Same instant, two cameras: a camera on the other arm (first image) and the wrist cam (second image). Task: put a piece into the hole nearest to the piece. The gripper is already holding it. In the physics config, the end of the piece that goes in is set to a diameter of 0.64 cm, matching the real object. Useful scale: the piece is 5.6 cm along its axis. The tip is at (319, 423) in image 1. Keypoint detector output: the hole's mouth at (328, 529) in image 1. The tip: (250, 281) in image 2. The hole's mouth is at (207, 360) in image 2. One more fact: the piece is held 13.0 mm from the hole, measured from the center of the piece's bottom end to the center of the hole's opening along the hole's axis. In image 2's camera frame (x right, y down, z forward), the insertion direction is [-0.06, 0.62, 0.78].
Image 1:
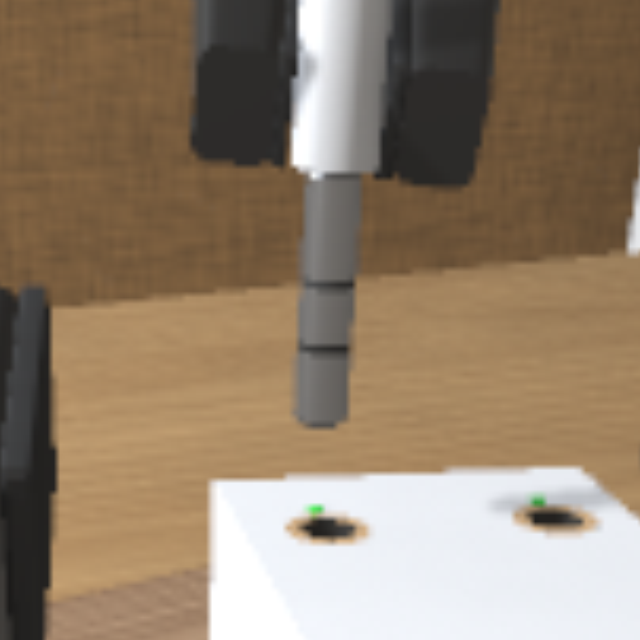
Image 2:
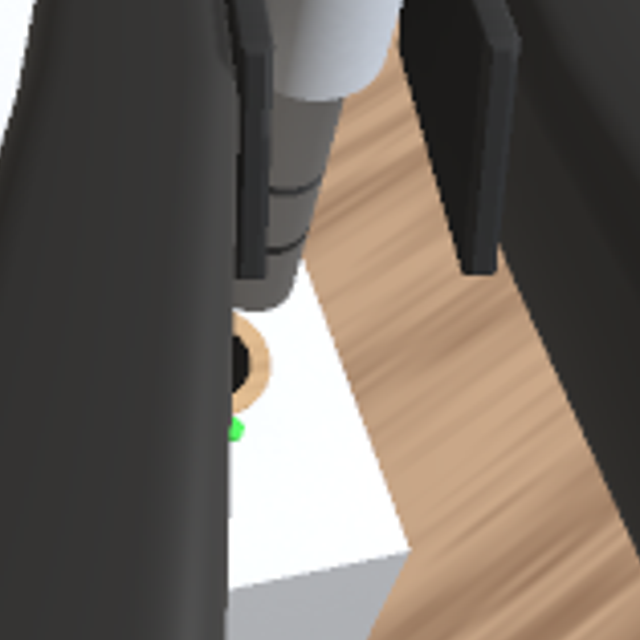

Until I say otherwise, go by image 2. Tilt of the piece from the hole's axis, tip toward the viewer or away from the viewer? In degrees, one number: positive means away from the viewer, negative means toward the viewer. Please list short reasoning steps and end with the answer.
Tip at (250, 281)
30 mm back along its center line: (308, 37)
If it were straight, that would be at (316, 35)
The difference has a component of 4.0 px toward the viewer
At about 12.26 px/mm, that's 4.0 / 12.26 = 0.3 mm
Its top leans asin(0.3 / 30) = 1° that way, so its tip points away from the viewer
=> 1
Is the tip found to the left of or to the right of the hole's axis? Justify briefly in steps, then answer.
Tip at (250, 281), hole at (207, 360)
Gap along the axis ≈ 13.0 mm
Pushed straight in, it lands at (227, 365)
Its miss has a component of 20.2 px to the right
Scale that way ≈ 12.68 px/mm
Offset = 20.2 / 12.68 = 1.6 mm
=> Right
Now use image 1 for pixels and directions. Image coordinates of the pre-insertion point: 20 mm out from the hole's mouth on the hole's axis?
(335, 366)
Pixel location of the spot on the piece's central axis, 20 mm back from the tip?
(329, 254)
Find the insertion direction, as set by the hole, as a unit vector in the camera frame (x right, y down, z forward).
[-0.01, 0.95, 0.31]
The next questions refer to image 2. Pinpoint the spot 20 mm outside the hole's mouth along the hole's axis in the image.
(241, 225)
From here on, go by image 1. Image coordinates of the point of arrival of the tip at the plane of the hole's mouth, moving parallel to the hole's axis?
(315, 527)
